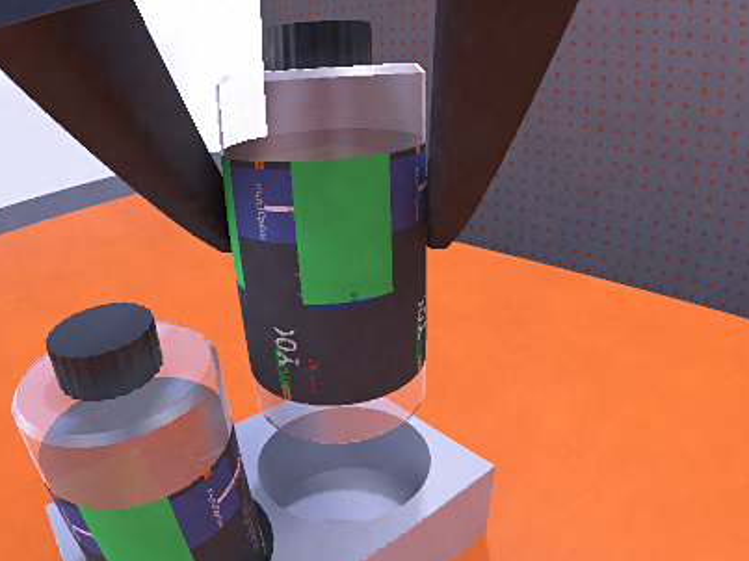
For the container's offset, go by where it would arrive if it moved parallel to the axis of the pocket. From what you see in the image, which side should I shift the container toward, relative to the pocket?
The left
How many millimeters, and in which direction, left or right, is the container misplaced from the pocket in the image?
1.4 mm, right
